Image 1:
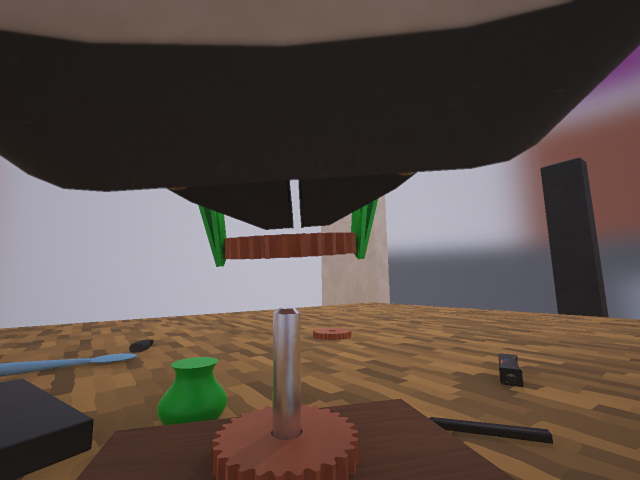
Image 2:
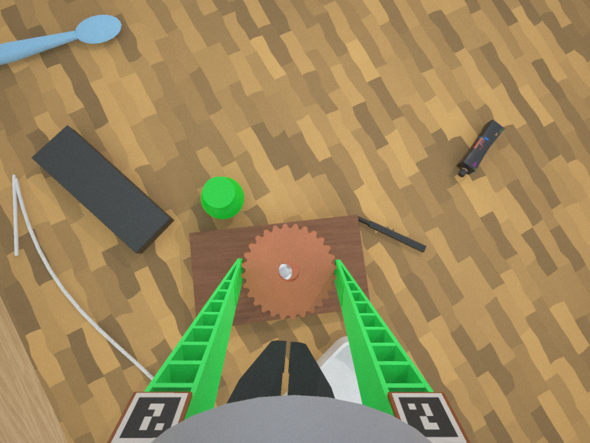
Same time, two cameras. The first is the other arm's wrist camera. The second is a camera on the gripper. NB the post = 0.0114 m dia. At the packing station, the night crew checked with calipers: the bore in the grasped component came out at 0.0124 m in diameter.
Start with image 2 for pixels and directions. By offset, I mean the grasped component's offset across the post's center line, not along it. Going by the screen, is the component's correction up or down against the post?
The correction is down on the screen.

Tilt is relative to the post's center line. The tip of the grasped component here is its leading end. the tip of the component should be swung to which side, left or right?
left

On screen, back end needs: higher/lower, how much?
Higher, 7°

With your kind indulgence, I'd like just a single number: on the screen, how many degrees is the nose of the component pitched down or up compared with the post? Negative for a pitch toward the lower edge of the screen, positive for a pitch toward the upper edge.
+7°

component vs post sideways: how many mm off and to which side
2 mm, right

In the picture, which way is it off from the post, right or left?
right

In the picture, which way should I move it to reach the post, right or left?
left
